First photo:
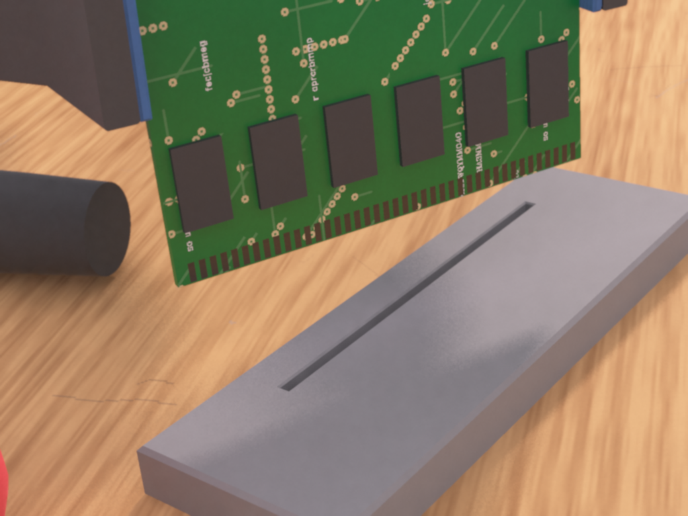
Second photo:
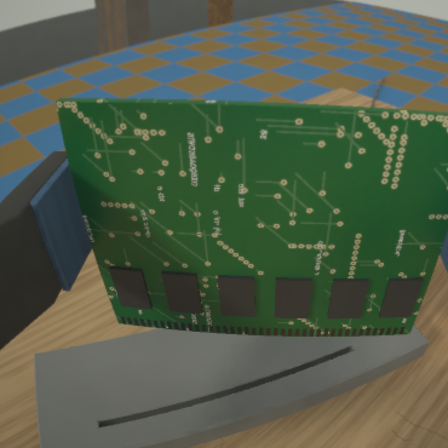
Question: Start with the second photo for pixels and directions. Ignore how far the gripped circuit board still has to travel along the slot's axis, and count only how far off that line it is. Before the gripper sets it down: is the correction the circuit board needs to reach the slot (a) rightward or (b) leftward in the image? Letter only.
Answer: b
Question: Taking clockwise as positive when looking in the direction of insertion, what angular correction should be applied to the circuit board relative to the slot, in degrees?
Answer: -24°
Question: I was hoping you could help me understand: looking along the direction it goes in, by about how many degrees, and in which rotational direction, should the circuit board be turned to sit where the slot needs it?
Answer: 24° counterclockwise
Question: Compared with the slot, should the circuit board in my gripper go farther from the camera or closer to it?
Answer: It should go closer to the camera.
